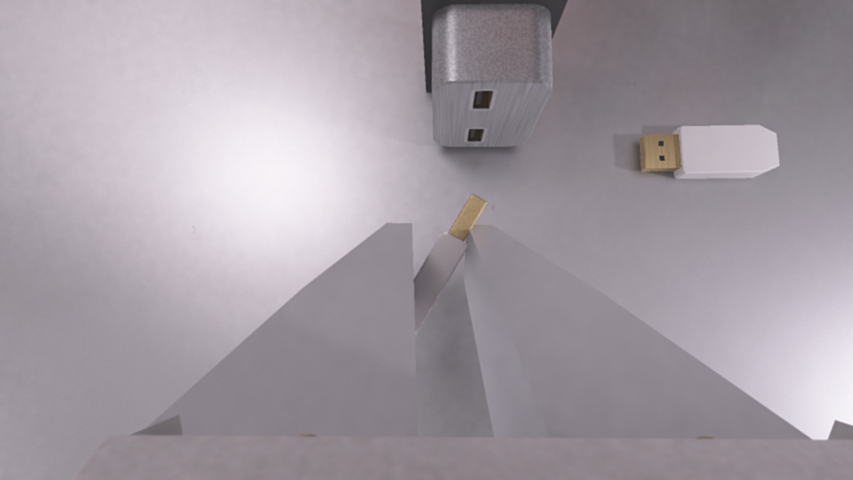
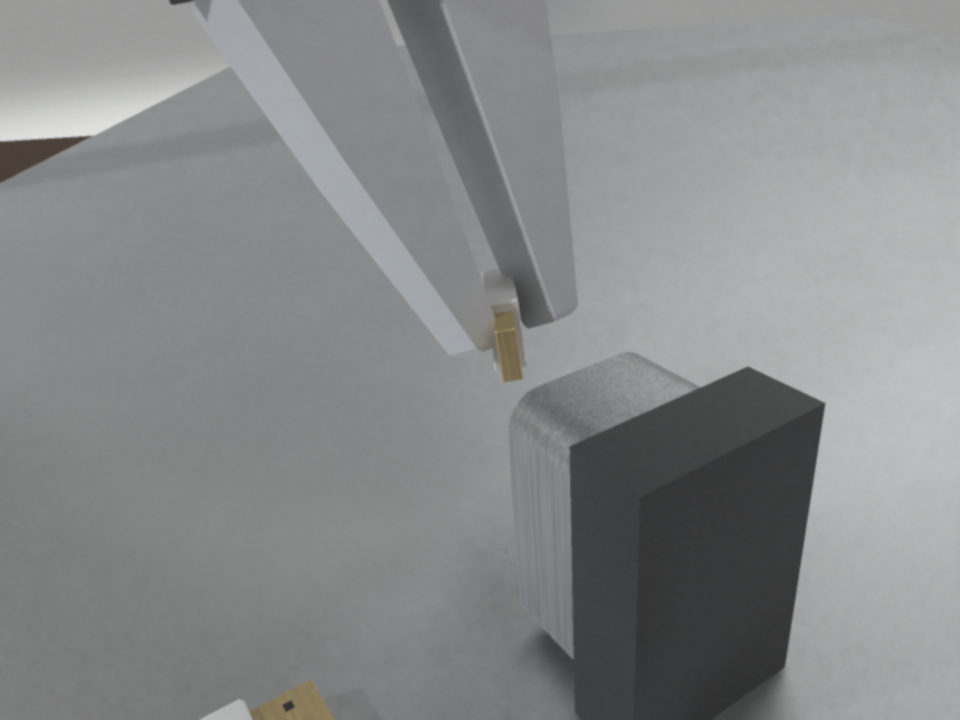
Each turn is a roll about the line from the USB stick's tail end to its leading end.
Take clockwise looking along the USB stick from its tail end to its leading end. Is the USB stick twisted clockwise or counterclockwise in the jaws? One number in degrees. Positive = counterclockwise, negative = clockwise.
3
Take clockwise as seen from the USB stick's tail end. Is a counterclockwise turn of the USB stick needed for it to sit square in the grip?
No
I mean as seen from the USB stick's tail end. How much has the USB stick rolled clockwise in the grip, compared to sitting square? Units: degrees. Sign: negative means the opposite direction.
-3
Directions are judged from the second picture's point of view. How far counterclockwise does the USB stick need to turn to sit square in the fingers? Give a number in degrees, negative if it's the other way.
3
